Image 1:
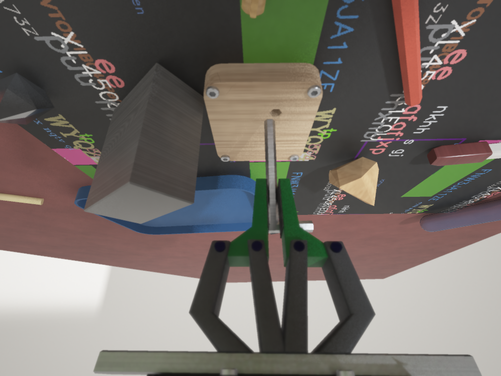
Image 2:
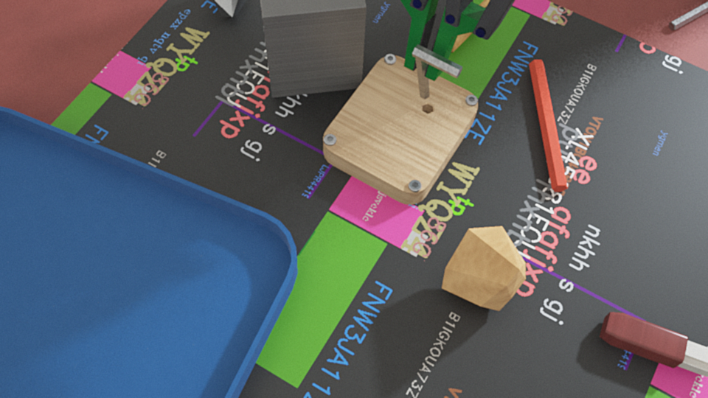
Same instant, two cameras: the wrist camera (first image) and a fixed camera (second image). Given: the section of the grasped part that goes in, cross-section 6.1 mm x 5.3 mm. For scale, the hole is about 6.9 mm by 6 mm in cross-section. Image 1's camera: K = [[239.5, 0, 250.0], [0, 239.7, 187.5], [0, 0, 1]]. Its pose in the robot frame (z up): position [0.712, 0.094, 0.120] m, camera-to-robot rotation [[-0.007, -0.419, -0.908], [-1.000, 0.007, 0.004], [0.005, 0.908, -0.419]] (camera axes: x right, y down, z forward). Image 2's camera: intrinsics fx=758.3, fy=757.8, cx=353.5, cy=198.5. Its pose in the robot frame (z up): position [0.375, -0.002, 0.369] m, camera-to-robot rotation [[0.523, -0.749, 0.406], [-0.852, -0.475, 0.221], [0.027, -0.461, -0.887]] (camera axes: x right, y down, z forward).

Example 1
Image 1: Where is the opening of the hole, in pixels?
[275, 113]
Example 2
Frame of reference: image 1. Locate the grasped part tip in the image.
[269, 120]
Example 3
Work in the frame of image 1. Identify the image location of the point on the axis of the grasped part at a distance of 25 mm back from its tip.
[271, 164]
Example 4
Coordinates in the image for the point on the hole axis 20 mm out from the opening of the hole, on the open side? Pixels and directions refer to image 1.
[277, 142]
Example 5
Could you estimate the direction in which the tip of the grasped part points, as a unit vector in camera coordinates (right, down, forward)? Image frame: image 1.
[-0.02, -0.99, 0.11]
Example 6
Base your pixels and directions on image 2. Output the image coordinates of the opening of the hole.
[427, 108]
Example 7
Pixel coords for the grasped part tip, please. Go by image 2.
[424, 94]
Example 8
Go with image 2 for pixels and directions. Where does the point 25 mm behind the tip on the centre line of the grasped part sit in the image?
[423, 78]
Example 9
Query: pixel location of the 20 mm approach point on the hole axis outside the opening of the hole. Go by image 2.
[432, 86]
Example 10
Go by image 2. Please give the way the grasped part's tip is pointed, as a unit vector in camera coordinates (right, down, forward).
[0.12, 0.20, 0.97]
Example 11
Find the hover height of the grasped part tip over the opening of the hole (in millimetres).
7
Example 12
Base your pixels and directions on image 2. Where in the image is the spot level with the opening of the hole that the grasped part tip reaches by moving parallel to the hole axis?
[423, 101]
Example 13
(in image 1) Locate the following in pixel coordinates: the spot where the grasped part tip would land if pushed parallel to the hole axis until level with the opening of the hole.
[269, 110]
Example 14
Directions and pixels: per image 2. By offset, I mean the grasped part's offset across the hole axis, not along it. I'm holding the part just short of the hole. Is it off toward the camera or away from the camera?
It's off away from the camera.
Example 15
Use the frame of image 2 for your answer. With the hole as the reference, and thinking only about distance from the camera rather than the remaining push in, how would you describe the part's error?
Further from the camera than the target
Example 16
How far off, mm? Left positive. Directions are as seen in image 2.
3 mm
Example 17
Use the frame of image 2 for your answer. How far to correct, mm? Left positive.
-3 mm
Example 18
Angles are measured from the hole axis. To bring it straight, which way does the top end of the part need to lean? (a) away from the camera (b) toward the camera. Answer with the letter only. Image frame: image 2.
a
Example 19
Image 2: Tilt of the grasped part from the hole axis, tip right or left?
Right
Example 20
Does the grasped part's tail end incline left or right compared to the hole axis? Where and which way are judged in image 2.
Left
